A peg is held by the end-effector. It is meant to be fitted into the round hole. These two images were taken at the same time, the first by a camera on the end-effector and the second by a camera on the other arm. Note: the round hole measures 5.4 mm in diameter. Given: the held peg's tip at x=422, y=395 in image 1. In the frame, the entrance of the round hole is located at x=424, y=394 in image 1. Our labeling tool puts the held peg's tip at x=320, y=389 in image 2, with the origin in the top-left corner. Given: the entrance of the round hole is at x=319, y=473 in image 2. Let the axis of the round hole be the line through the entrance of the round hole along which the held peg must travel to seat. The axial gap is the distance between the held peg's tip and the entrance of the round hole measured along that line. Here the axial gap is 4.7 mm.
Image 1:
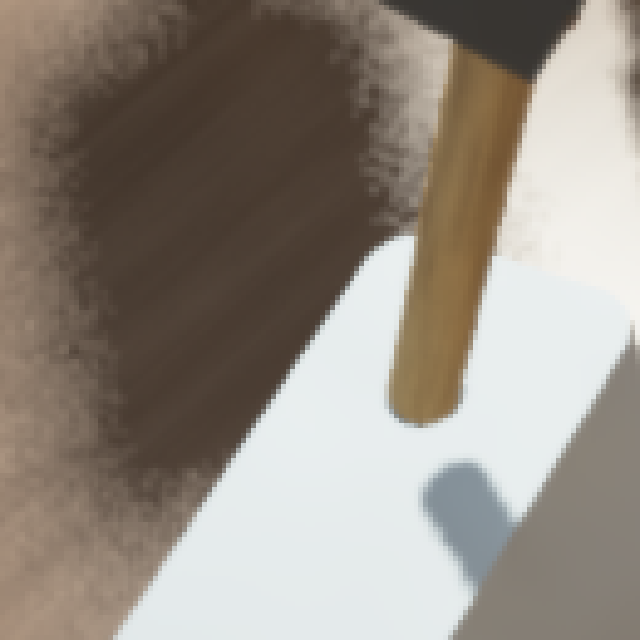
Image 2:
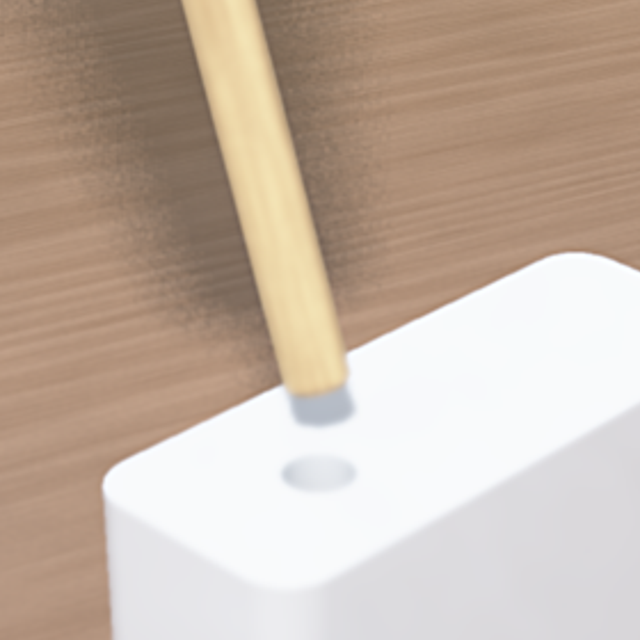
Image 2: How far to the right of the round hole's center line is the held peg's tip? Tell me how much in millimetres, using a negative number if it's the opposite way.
0
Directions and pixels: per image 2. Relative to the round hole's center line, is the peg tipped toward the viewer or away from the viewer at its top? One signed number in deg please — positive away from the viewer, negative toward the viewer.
17
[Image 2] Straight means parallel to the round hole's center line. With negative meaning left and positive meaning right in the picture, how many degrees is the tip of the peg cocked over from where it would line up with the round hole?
13°
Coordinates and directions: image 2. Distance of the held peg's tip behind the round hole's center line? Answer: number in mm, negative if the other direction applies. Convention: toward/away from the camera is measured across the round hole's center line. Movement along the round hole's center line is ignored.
4
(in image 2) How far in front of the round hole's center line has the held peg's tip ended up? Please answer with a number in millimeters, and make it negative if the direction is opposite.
-4
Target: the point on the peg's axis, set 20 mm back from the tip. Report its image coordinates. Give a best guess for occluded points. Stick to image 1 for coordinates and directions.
x=452, y=258
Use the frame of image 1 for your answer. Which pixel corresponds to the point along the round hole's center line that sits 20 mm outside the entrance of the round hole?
x=354, y=210
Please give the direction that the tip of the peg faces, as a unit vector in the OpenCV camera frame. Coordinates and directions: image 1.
[0.04, 0.51, 0.86]
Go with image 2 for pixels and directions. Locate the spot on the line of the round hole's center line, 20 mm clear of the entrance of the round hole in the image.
x=315, y=218
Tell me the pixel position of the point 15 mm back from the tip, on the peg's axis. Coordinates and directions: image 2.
x=267, y=186
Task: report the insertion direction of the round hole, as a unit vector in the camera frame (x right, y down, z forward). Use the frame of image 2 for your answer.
[-0.05, 0.88, 0.47]
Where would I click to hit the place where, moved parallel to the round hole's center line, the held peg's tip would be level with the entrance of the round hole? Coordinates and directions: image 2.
x=321, y=445
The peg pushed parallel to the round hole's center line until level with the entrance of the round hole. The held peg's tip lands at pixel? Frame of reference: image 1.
x=438, y=436
